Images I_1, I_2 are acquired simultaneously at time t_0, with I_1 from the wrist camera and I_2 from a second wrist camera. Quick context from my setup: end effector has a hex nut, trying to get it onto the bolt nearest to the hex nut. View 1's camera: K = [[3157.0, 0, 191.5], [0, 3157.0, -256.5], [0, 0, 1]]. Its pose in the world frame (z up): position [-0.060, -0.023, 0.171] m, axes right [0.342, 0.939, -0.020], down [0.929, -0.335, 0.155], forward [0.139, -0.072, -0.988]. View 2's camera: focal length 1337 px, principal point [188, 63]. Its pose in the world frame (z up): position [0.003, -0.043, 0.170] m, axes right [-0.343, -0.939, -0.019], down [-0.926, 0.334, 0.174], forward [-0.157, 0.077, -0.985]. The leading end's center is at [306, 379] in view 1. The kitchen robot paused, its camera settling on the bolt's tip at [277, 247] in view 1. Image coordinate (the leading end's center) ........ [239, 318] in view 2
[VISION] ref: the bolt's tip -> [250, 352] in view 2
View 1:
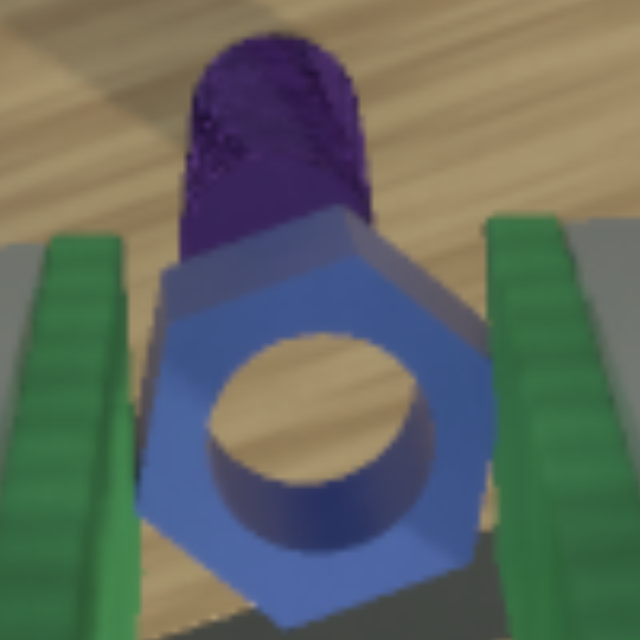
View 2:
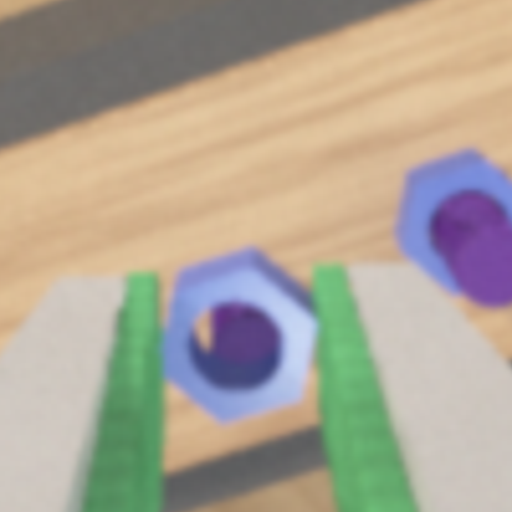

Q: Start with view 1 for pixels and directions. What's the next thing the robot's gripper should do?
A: Swing the hex nut's tail end 4 degrees to the left, pivoting on its leading end. Shift the hex nut 0.7 mm to the left and 3.4 mm nearer to the camera. Then push it straight on.
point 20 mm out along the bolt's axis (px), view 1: [283, 511]
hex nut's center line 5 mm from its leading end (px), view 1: [320, 442]
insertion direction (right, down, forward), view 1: [0.02, -0.16, 0.99]
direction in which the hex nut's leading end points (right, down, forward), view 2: [0.08, -0.17, 0.98]
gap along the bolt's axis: 2.1 mm
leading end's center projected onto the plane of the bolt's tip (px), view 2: [239, 308]
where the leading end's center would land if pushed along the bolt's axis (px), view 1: [305, 354]
